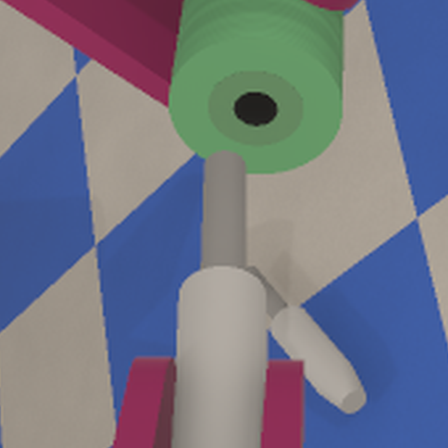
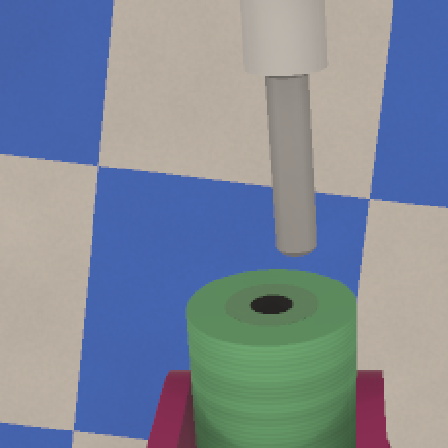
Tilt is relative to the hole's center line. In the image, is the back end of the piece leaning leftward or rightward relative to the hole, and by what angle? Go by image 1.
Rightward, 3°
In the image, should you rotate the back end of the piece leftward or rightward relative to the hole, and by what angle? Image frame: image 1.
Leftward, 3°
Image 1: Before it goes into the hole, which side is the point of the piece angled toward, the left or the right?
It's angled toward the left.
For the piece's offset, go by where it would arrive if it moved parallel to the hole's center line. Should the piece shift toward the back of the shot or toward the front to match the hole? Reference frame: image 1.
Toward the front
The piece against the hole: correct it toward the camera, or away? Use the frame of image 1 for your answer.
toward the camera
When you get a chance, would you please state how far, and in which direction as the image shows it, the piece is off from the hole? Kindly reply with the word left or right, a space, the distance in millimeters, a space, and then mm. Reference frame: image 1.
left 2.5 mm
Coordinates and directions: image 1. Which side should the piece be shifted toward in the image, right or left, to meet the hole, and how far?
Right, 2.5 mm
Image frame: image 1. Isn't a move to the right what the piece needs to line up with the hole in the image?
Yes
